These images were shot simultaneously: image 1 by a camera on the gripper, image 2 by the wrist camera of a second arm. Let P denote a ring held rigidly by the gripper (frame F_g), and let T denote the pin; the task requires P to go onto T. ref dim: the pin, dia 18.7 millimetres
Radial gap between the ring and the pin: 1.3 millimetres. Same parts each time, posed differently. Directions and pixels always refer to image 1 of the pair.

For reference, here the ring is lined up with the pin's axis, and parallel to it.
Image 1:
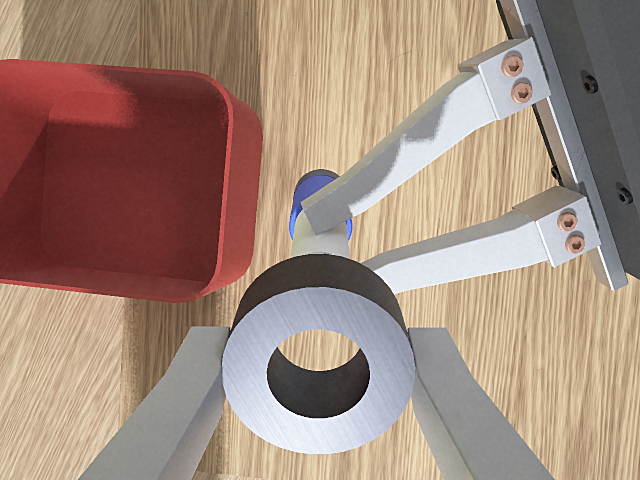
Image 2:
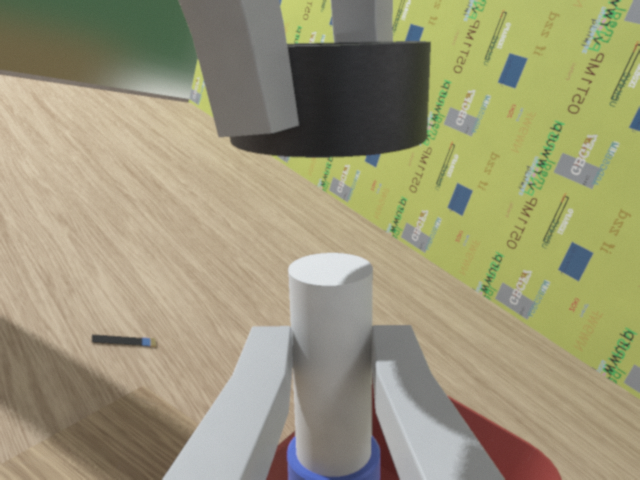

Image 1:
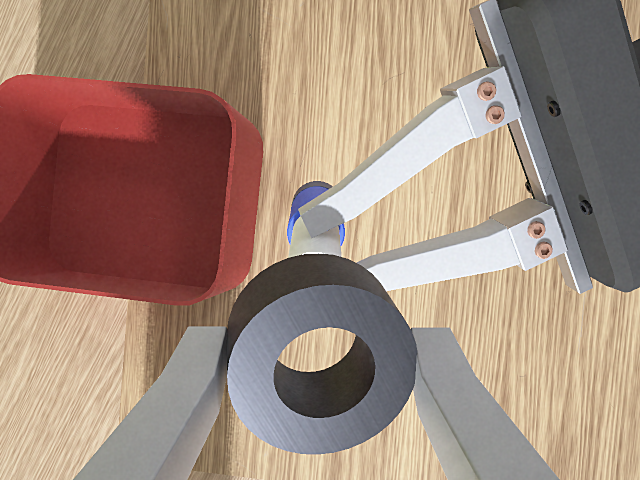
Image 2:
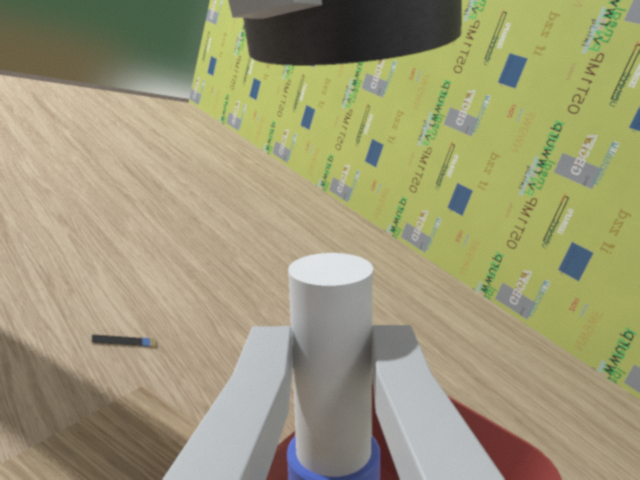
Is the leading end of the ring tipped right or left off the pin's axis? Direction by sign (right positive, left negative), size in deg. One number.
-9.3
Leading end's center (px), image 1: [312, 332]

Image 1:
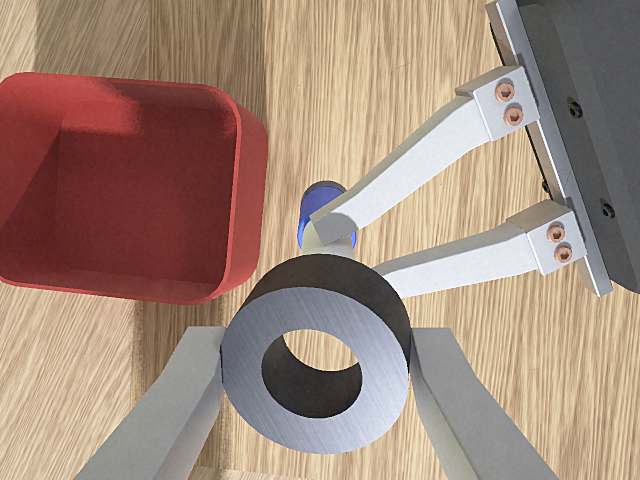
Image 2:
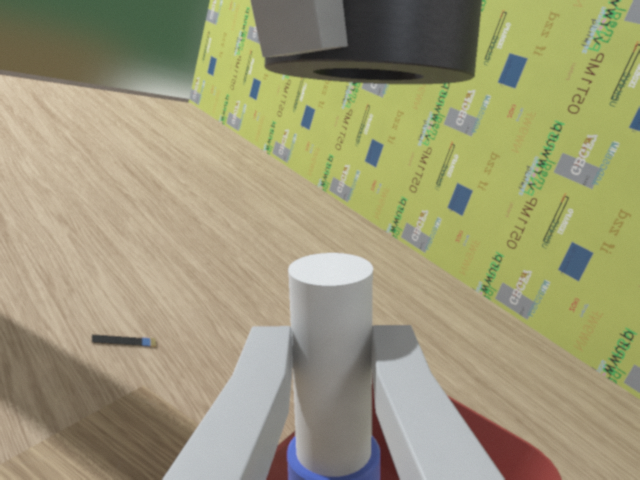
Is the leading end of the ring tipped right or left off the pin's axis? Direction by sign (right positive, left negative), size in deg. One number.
9.9
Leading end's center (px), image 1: [326, 331]

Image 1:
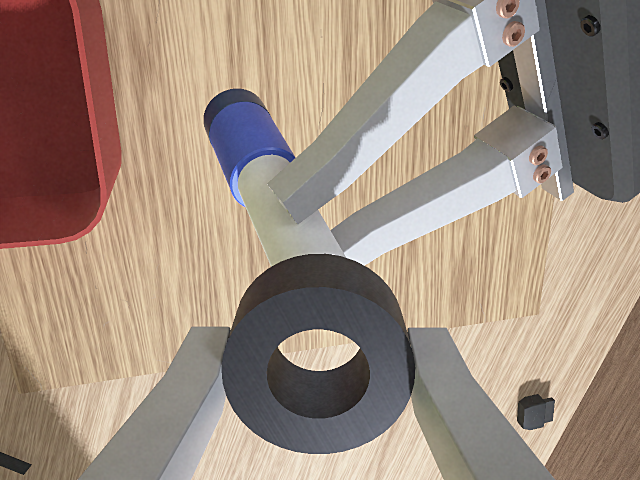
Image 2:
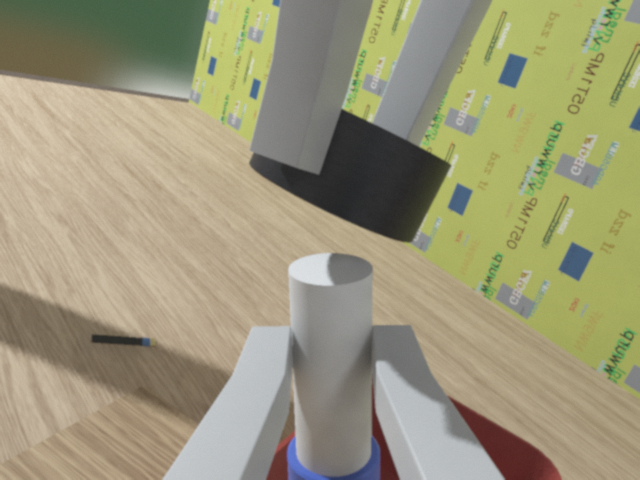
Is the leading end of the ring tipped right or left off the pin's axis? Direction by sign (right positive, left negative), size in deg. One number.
11.6
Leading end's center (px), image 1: [319, 331]

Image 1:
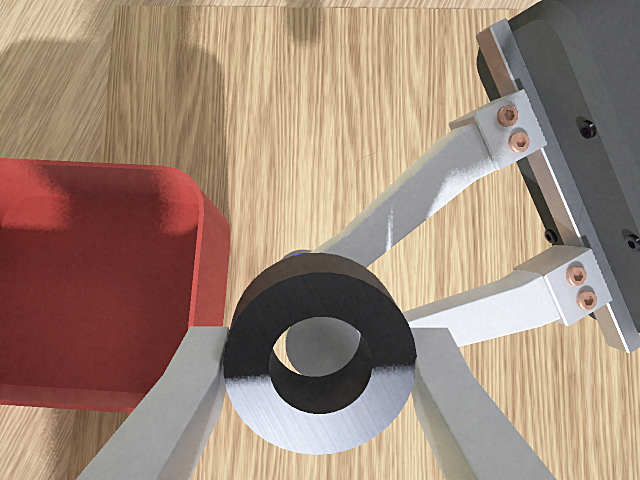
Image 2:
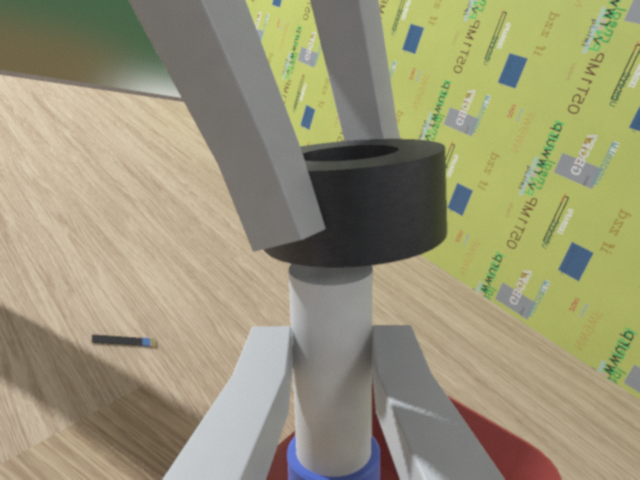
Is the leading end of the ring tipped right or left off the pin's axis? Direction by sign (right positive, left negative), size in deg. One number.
2.2
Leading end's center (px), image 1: [315, 334]
